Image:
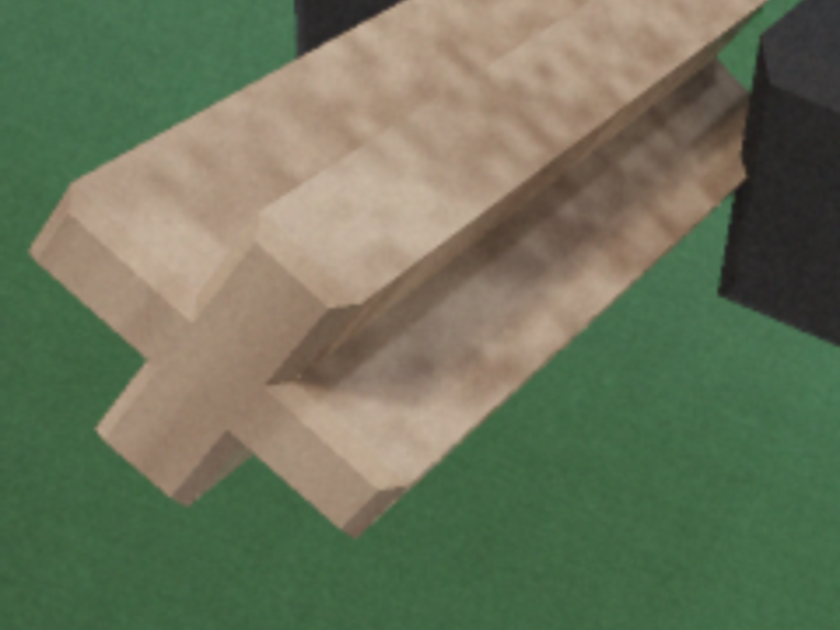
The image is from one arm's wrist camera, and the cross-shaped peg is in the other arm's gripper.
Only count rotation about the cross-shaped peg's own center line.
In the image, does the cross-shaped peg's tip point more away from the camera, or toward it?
Toward
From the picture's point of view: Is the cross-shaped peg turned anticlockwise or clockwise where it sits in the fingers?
Clockwise
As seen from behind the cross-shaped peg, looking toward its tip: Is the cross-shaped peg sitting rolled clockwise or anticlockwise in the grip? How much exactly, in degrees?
29 deg anticlockwise
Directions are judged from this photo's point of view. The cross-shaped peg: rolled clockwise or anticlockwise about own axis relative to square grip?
Clockwise
